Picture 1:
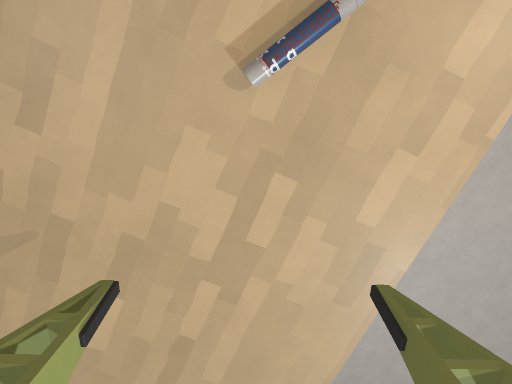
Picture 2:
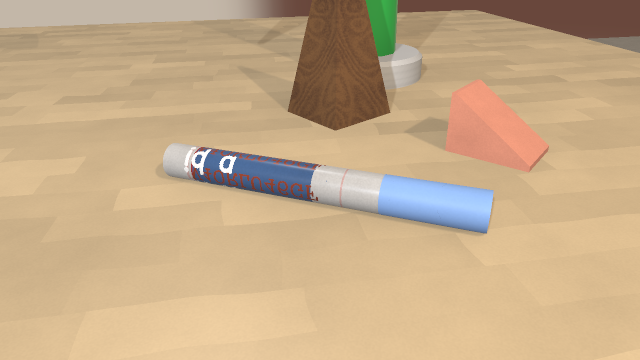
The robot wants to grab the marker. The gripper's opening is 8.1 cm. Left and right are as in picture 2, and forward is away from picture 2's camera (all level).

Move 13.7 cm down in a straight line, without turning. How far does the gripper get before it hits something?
All the way
